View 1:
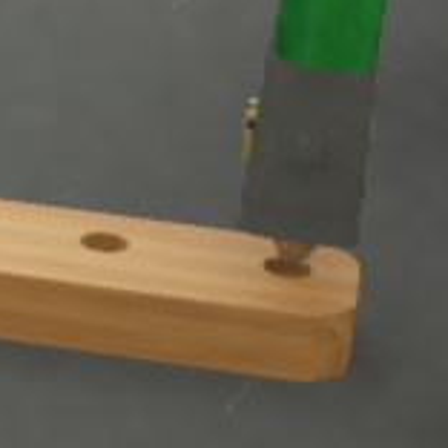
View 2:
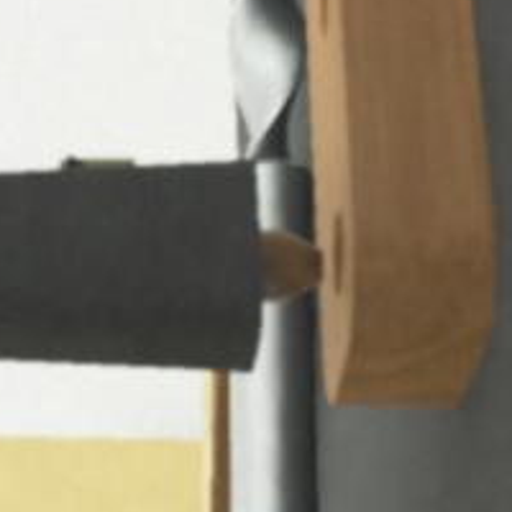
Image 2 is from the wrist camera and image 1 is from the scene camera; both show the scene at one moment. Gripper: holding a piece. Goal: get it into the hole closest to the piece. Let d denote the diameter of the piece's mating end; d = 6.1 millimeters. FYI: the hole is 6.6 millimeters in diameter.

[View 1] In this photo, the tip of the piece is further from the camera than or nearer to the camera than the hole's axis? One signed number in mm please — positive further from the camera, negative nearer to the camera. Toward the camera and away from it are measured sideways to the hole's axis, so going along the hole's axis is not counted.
-1.2
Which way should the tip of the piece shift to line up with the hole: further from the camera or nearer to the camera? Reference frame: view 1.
Further
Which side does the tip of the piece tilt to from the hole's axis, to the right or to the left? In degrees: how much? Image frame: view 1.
Left, 1°
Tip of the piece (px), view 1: [292, 263]
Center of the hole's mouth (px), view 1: [287, 267]
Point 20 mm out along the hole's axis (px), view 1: [305, 127]
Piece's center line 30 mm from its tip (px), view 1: [324, 47]
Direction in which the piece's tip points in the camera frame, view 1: [-0.09, 0.93, 0.34]
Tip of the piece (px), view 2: [321, 266]
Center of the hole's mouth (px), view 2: [337, 253]
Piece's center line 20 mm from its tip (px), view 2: [68, 266]
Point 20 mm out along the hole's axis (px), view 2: [81, 255]
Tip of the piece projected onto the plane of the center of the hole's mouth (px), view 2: [336, 266]
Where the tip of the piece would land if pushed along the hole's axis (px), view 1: [291, 271]
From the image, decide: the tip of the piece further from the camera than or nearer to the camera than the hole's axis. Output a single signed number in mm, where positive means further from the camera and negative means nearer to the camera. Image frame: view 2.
0.8
